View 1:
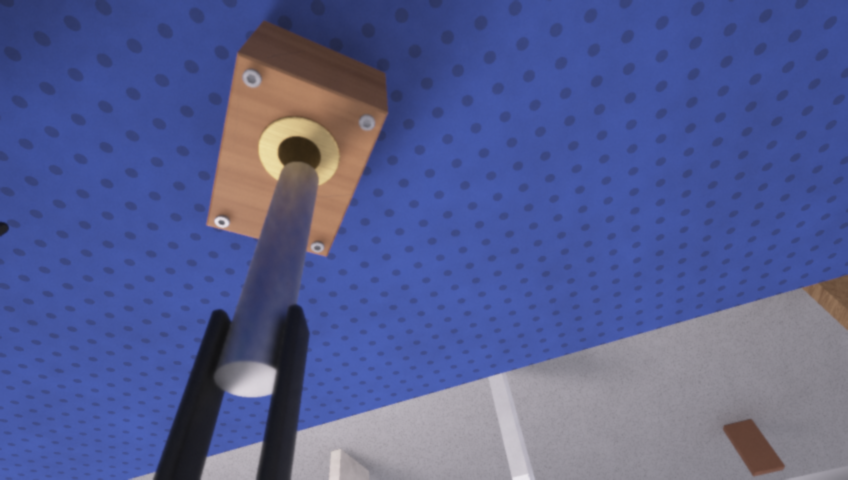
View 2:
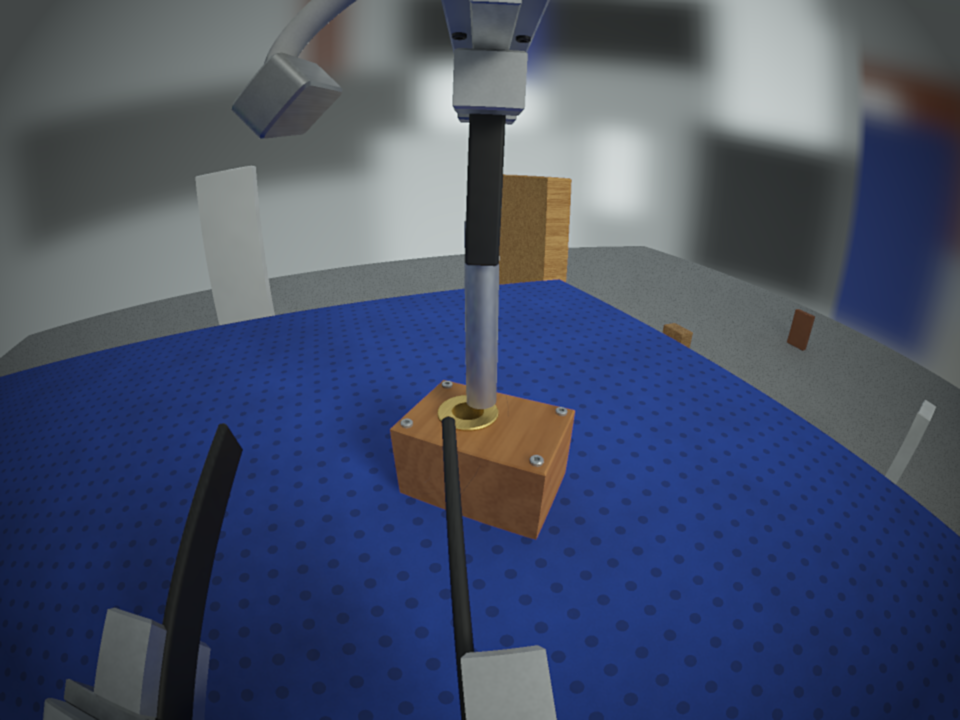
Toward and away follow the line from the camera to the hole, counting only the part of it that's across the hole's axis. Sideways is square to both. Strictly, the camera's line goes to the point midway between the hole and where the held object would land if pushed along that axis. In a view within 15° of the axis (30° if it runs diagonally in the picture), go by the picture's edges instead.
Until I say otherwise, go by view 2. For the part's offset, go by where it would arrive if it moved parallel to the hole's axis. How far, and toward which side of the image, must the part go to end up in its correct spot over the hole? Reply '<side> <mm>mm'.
left 6.0mm
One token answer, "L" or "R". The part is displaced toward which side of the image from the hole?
R
